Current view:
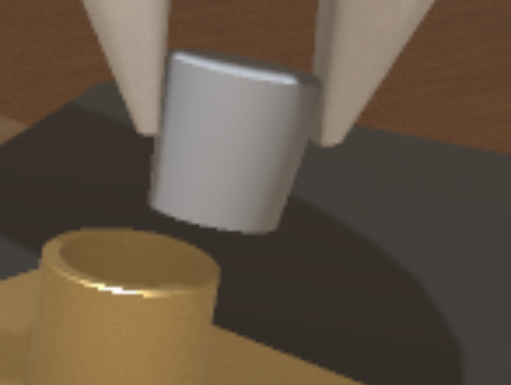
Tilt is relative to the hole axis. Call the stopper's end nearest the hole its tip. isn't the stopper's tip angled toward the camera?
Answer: yes
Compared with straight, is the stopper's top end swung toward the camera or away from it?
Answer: The top end is swung away from the camera.
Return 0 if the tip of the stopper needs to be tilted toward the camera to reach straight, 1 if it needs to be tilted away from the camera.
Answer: 1
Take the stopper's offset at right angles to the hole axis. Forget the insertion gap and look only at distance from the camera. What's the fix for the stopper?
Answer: Move it away from the camera.
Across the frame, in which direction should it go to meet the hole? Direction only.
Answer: left
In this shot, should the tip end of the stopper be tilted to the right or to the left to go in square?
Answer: It should be tilted to the right.
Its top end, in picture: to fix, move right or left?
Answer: left
